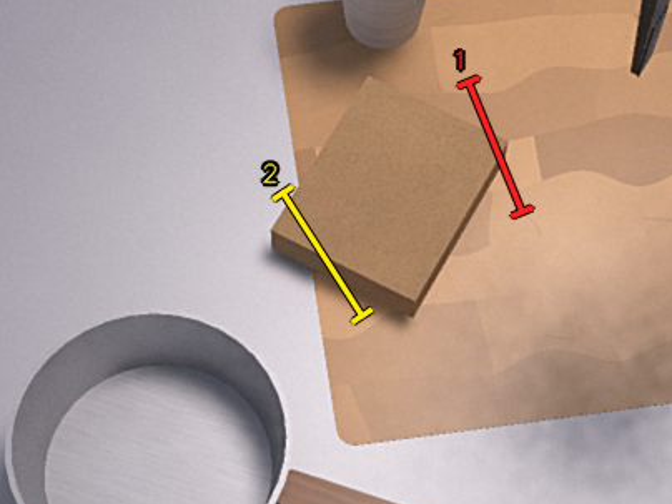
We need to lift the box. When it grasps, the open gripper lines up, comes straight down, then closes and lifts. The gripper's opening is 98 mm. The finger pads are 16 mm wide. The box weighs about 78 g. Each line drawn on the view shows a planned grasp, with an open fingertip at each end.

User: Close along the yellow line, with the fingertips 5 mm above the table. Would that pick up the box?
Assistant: No
